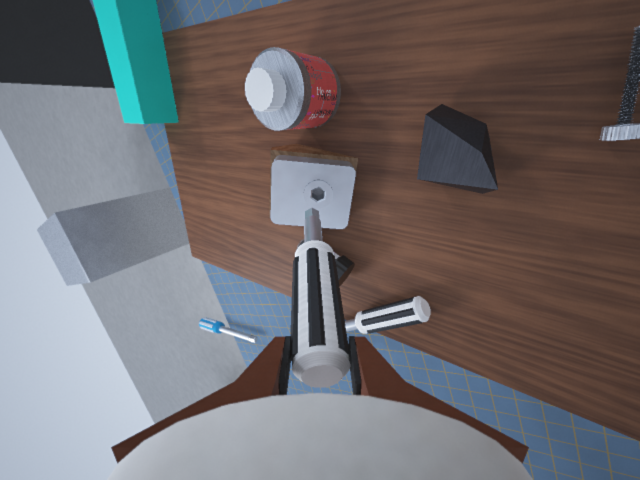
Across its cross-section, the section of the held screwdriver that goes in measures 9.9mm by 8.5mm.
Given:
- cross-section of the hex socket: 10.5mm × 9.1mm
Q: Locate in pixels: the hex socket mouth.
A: (318, 194)

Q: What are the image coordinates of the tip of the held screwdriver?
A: (311, 214)

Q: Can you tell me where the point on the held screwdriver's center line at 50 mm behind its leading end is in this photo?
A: (315, 267)

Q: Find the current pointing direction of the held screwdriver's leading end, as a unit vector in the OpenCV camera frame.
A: [-0.05, -0.58, 0.81]

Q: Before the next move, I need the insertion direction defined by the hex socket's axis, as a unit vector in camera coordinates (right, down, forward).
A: [-0.03, -0.47, 0.88]

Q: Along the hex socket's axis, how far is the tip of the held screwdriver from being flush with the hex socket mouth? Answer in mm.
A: 38 mm

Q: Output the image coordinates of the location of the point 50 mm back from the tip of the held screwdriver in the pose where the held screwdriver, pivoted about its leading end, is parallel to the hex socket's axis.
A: (312, 256)

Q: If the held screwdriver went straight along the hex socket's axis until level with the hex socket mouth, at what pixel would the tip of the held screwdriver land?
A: (311, 193)

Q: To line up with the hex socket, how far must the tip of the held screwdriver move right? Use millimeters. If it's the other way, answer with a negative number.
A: 5

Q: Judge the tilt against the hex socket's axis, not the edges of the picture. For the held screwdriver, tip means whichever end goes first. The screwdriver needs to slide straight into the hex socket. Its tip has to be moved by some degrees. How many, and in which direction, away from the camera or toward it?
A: 7 degrees, away from the camera.

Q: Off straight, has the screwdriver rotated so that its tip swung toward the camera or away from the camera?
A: Toward the camera

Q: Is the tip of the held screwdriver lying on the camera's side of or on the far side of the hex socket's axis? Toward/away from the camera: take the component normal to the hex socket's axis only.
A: Camera's side

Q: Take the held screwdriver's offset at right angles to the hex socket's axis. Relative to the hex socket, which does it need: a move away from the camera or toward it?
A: away

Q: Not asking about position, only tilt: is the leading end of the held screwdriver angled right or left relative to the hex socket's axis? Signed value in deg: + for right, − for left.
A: -1

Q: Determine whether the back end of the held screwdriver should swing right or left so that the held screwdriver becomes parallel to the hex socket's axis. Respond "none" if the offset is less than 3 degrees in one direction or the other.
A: none

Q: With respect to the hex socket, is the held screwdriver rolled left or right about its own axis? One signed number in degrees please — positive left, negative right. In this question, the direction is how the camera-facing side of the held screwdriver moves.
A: 6

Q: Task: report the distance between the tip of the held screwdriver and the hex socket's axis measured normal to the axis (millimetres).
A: 5 mm
